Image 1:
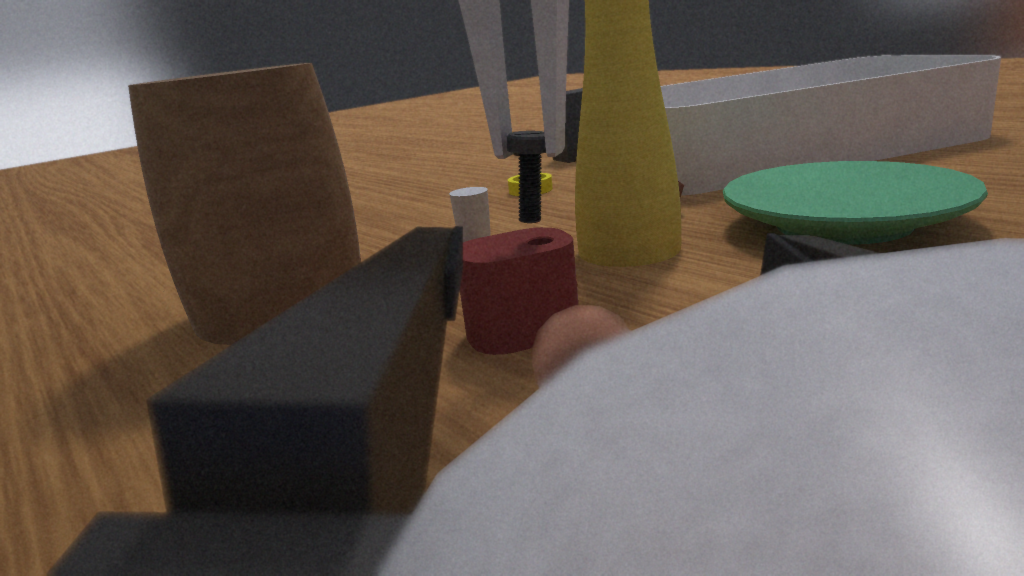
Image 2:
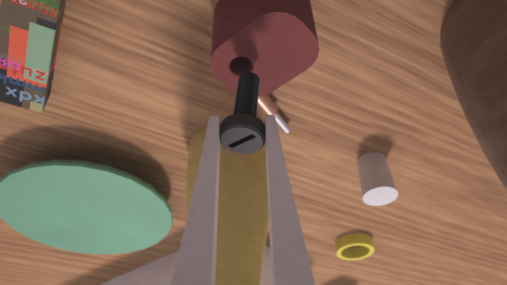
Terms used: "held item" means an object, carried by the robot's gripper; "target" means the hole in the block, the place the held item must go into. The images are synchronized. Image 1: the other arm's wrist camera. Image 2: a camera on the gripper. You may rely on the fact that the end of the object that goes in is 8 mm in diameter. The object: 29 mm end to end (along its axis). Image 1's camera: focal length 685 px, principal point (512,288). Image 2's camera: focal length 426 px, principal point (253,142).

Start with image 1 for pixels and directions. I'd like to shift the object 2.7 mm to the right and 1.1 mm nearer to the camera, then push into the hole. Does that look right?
No. Swing the object's tail end 6° to the left, pivoting on its tip. Then make that move, and push it straight in.
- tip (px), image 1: (529,220)
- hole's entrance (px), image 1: (539,240)
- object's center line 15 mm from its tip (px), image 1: (529,176)
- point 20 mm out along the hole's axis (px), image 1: (534,183)
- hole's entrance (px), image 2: (241,66)
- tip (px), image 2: (249,79)
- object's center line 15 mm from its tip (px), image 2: (245,109)
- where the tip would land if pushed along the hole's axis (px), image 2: (249,66)
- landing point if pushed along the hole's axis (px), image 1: (531,240)
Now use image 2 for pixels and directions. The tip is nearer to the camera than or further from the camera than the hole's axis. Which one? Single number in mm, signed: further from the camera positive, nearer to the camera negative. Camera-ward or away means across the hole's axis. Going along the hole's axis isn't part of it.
0.0
